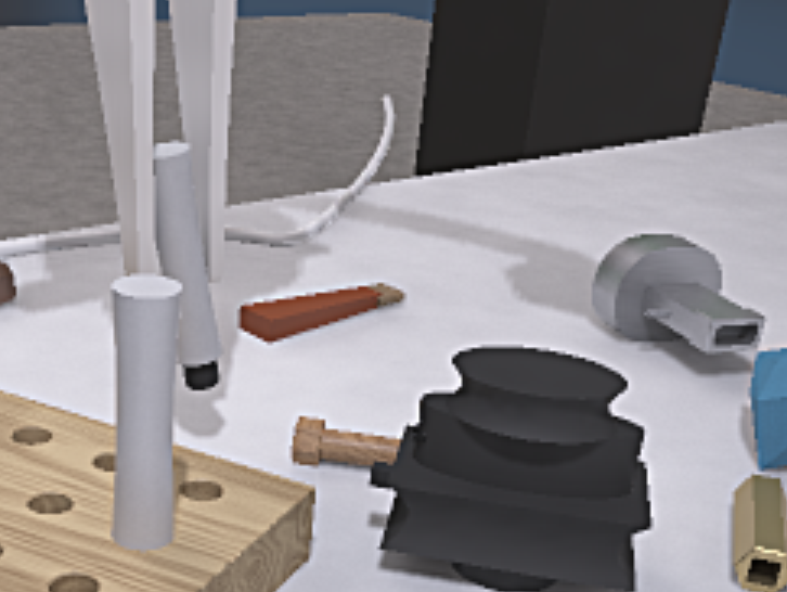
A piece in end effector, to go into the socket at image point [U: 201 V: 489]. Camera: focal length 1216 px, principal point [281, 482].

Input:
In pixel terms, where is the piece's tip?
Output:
[203, 382]
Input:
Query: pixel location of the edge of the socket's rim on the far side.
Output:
[202, 479]
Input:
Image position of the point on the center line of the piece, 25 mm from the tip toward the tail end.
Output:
[187, 295]
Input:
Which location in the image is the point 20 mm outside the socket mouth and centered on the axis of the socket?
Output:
[205, 409]
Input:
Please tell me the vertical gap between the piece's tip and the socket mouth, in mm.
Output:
1.0
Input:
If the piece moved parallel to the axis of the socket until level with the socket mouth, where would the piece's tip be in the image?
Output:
[202, 386]
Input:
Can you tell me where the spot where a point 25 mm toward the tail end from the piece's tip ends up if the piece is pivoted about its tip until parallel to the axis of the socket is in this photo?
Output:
[206, 293]
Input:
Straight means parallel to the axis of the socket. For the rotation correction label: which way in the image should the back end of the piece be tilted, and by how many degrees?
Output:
Right, 11°
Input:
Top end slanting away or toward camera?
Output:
toward
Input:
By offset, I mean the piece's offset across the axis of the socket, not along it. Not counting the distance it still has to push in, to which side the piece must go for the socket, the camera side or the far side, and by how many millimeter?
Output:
To the camera side, 58.0 mm.
